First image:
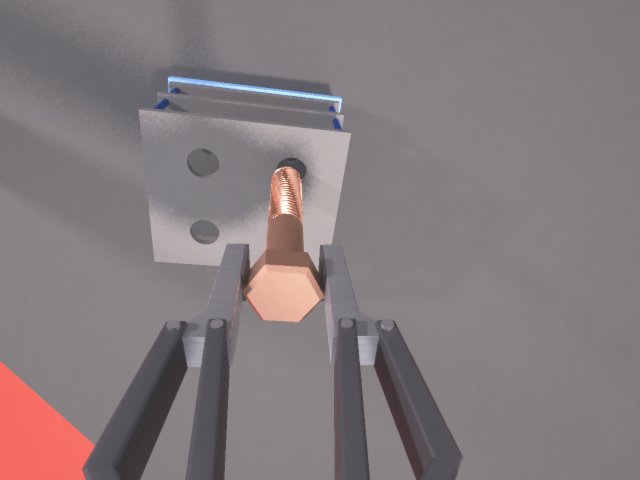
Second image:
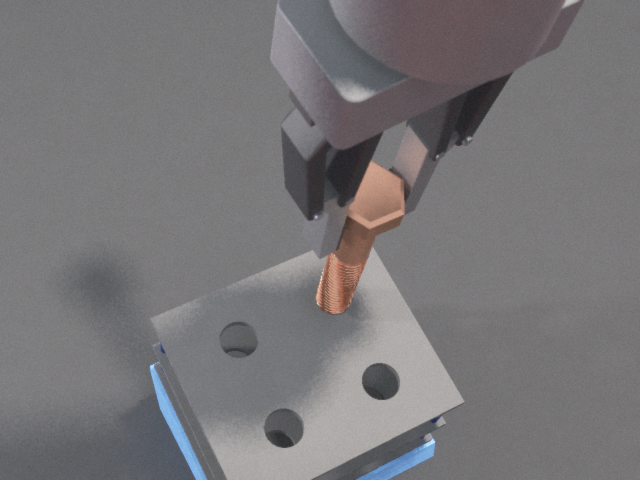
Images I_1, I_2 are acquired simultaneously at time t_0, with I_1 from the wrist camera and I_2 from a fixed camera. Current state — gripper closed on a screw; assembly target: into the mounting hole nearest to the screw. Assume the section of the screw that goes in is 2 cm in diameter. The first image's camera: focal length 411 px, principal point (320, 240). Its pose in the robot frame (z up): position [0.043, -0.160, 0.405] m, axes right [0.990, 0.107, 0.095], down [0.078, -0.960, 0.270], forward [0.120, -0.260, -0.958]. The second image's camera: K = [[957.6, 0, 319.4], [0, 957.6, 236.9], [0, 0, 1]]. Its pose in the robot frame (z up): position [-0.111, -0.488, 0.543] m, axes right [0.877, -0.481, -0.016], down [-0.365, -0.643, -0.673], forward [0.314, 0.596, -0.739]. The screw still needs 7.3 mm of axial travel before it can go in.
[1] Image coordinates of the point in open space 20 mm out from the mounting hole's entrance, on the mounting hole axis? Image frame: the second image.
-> (339, 283)

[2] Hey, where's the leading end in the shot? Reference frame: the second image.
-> (332, 298)

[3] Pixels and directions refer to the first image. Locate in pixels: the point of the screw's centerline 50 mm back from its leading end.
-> (285, 216)

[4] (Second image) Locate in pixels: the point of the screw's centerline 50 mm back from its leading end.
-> (346, 259)

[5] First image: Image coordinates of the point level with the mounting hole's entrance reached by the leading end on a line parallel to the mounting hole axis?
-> (286, 175)

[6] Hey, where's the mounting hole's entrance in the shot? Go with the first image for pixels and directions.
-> (291, 172)

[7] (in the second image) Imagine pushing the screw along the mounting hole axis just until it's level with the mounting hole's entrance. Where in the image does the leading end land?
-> (331, 303)

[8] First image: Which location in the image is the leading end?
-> (286, 179)

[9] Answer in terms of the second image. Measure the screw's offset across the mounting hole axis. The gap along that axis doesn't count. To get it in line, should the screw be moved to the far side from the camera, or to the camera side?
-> To the far side from the camera, 4.2 mm.

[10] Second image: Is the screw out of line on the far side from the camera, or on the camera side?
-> On the camera side, 4.2 mm.

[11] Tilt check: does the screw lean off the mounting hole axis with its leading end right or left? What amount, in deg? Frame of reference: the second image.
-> 0°

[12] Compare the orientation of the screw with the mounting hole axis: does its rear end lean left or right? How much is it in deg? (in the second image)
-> 0°

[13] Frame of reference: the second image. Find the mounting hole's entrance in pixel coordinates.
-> (334, 297)

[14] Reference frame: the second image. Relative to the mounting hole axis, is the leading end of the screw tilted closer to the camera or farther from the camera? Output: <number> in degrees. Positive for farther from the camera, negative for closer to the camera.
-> 0

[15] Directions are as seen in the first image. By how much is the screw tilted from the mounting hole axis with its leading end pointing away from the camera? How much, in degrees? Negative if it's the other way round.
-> 0
